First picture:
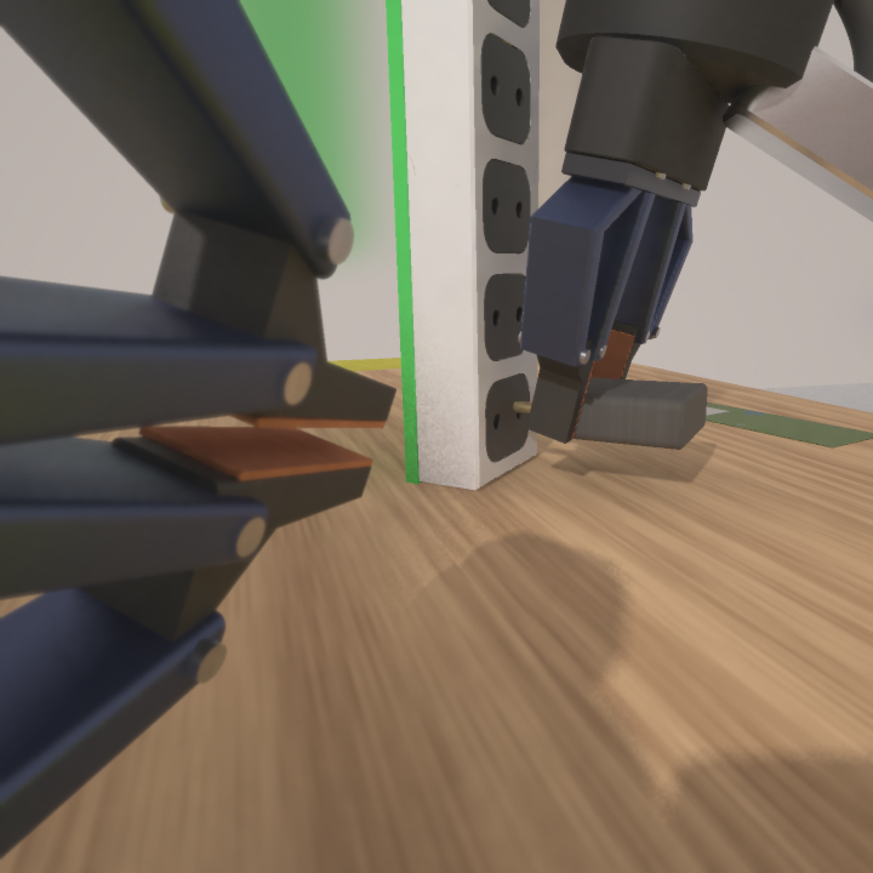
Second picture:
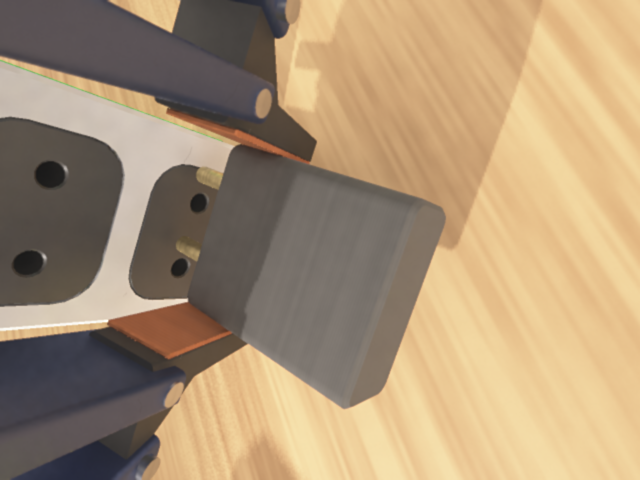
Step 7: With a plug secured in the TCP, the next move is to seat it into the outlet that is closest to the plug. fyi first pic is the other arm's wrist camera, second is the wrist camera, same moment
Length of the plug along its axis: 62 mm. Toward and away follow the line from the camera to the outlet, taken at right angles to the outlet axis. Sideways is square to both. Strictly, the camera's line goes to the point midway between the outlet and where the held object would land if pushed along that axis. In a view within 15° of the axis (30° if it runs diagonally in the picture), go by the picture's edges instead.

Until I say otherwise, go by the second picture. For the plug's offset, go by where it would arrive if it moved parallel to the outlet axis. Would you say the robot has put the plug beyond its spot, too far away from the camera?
No
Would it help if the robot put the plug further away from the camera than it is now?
Yes
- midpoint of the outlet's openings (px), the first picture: [509, 416]
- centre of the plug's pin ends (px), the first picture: [525, 402]
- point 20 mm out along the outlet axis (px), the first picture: [558, 421]
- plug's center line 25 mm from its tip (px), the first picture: [588, 407]
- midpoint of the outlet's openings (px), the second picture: [190, 235]
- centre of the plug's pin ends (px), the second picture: [192, 208]
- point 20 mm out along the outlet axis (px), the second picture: [237, 261]
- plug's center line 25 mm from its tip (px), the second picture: [257, 240]
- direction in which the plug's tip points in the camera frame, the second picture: [-0.77, -0.33, 0.55]
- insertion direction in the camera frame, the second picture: [-0.77, -0.33, 0.55]
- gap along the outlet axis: 3 mm
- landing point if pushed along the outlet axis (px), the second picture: [185, 205]
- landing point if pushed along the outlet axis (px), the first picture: [518, 401]
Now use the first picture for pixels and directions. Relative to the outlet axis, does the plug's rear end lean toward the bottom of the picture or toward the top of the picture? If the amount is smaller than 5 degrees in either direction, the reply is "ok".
ok
